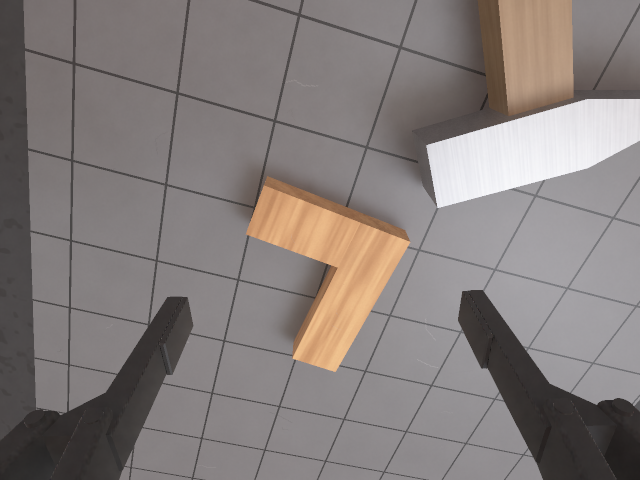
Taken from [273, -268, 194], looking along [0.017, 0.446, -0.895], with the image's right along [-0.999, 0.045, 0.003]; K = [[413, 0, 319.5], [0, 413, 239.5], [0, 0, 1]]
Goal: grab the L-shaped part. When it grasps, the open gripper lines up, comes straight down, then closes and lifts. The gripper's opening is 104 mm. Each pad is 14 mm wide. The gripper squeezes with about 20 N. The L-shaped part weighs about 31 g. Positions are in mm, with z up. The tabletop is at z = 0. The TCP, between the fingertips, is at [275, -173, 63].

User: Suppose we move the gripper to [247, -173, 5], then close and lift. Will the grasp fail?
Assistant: Yes.

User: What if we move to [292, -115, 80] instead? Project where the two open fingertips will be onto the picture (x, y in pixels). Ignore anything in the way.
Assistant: [164, 451] and [415, 447]

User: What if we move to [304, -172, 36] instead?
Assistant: [141, 280] and [373, 274]

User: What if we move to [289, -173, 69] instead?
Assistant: [148, 323] and [426, 317]
